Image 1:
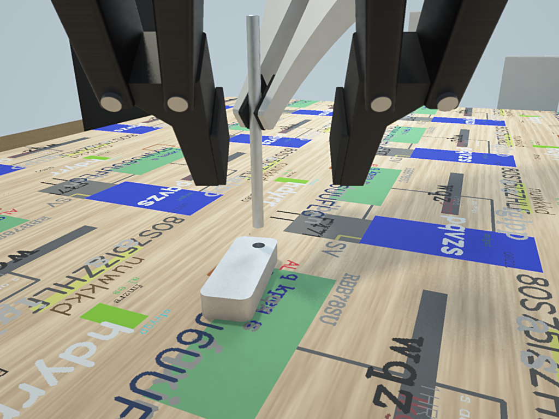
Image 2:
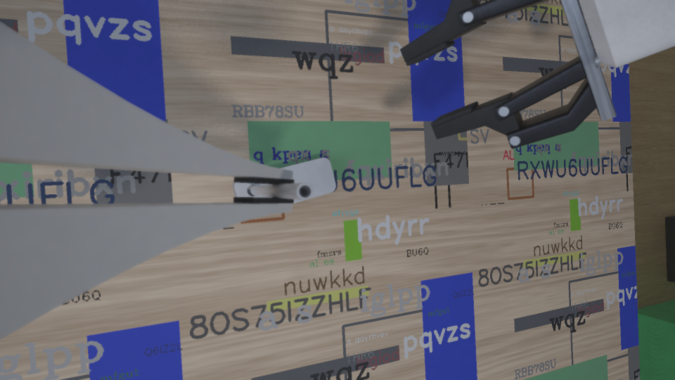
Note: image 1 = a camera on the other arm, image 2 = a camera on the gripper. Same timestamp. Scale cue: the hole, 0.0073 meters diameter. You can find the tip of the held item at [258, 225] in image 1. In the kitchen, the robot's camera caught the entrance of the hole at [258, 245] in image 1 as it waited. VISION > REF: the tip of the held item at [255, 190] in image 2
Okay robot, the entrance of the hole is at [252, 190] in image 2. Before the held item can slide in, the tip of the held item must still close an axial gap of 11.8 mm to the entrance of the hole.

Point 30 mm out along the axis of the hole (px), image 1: [257, 195]
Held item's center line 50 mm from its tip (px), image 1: [255, 136]
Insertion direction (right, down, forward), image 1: [0.01, 0.93, 0.36]
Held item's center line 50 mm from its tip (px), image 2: [272, 190]
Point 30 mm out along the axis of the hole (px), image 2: [261, 190]
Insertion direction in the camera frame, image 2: [-0.36, 0.00, 0.93]
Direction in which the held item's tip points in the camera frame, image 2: [-0.36, 0.00, 0.93]
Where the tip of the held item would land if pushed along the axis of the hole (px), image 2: [252, 190]
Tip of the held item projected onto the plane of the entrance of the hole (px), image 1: [258, 245]

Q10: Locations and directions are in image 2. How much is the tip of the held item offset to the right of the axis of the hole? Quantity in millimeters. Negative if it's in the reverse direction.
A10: -0.1
